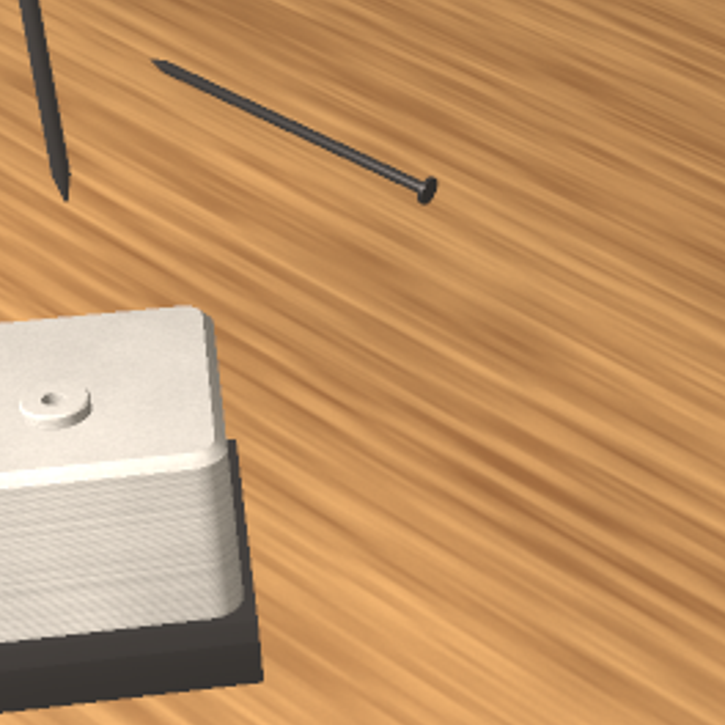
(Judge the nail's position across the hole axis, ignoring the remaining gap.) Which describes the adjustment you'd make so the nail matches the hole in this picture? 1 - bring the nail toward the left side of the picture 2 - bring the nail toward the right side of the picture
1
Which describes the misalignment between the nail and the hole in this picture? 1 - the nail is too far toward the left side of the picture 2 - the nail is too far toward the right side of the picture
2
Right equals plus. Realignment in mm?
-6.8 mm
